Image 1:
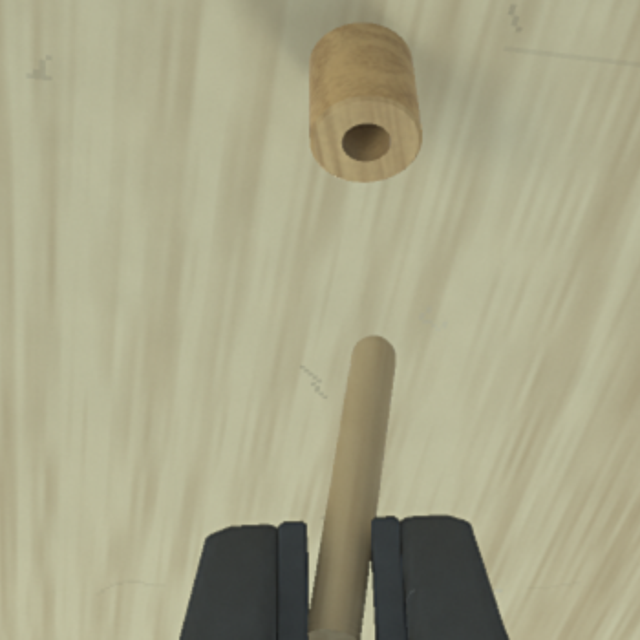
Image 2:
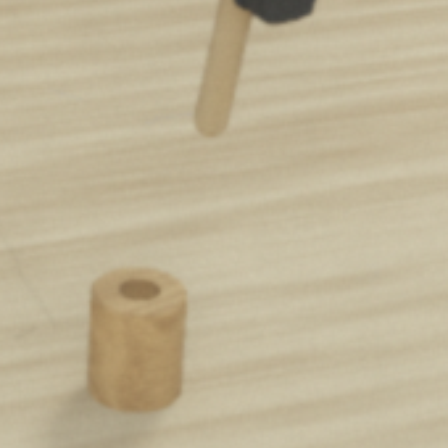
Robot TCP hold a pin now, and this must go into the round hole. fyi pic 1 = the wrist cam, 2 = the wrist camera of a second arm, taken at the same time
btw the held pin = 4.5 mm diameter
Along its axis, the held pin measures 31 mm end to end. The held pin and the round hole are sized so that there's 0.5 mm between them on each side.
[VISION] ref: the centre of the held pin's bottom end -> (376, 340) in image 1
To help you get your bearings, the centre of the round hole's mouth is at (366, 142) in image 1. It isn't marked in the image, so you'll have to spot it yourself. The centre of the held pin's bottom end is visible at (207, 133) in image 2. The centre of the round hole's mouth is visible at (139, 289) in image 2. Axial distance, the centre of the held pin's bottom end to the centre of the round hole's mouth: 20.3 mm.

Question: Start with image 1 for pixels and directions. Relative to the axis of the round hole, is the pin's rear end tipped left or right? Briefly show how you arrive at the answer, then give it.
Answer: Tip at (376, 340)
20 mm back along its center line: (349, 521)
If it were straight, that would be at (388, 517)
The difference has a component of 38.9 px left
At about 11.38 px/mm, that's 38.9 / 11.38 = 3.4 mm
Its rear end leans asin(3.4 / 20) = 10° that way, so its tip points right
=> left

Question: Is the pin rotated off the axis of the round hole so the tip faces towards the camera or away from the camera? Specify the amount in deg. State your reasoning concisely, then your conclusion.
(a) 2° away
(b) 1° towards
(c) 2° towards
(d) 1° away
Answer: If it were straight, the pin would be seen about 50° from end-on
It's seen about 52° from end-on
Its rear end leans 52 - 50 = 2° away from the camera, so its tip points towards the camera
=> c

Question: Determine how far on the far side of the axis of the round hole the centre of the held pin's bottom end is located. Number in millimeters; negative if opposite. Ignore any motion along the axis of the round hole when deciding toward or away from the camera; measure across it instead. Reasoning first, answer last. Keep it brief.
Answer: Image 1: tip at (376, 340), round hole at (366, 142)
Image 2: tip at (207, 133), round hole at (139, 289)
Let g be the gap along the axis, d the offset away from image 1's camera, and s the offset to the right in image 1
s ≈ -0.4 mm
In image 1 it looks 20.1 mm out along the axis: 0.64 g + 0.77 d = 20.1
In image 2 it looks 7.7 mm across the axis (right is positive): 0.81 d - 0.58 s = 7.7
Solving: g = 20.3 mm, d = 9.2 mm
=> 9.2

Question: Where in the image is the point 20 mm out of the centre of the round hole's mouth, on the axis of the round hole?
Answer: (375, 275)

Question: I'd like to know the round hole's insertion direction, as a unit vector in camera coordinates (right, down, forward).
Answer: [-0.07, -0.61, 0.79]

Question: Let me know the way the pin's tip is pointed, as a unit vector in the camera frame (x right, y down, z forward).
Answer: [0.10, -0.64, 0.76]

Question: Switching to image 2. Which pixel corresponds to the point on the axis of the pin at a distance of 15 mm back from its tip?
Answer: (229, 34)

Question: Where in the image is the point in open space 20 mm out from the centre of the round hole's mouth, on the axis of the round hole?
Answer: (146, 150)

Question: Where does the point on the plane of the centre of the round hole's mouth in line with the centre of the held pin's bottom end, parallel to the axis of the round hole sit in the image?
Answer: (199, 273)

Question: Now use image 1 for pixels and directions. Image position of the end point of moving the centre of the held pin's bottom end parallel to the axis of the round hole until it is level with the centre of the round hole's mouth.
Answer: (367, 203)
